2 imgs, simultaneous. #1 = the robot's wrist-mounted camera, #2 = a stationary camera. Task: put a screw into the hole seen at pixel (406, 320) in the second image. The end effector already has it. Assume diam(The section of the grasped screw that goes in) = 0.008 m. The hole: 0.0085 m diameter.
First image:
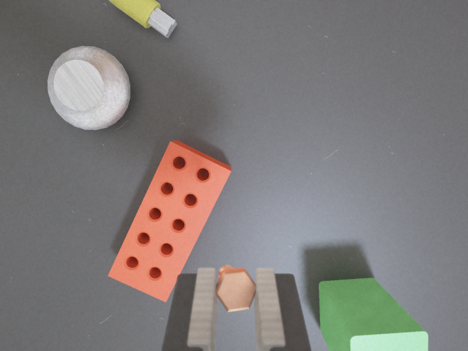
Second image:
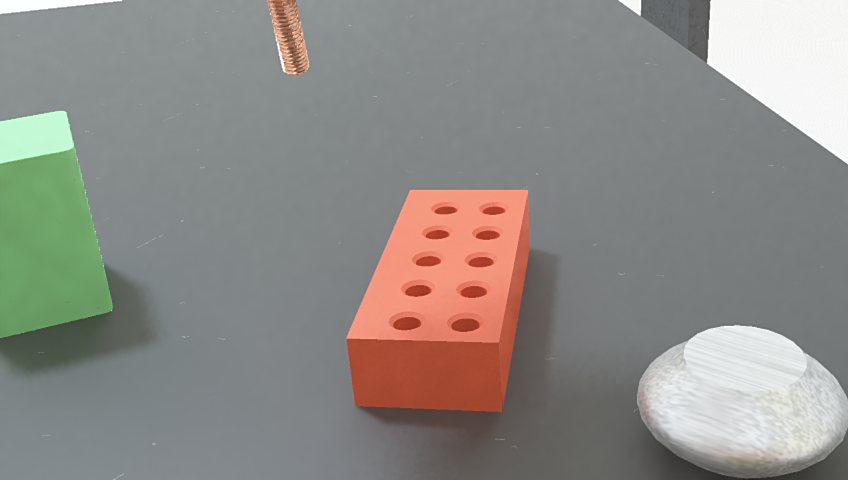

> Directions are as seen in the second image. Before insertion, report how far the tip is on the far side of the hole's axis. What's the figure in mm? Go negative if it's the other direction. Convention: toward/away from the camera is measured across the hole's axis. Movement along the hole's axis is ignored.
30.8
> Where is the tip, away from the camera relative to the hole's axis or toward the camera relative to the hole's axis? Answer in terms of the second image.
Away
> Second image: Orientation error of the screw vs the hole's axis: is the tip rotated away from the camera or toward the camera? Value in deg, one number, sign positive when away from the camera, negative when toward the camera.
19.3
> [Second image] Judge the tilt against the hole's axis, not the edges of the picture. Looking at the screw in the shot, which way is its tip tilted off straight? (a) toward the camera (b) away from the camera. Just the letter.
b
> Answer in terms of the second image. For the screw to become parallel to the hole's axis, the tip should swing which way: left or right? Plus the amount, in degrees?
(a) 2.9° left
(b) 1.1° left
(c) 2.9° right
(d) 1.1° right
a
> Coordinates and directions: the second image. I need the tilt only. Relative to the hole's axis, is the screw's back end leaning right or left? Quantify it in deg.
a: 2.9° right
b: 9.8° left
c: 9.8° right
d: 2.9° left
d
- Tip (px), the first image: (226, 273)
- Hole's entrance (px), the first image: (202, 174)
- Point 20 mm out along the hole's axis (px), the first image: (199, 179)
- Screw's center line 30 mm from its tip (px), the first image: (234, 286)
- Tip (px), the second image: (296, 67)
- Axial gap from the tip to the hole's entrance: 72.1 mm
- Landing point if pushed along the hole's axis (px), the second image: (325, 281)
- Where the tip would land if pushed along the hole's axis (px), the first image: (229, 224)
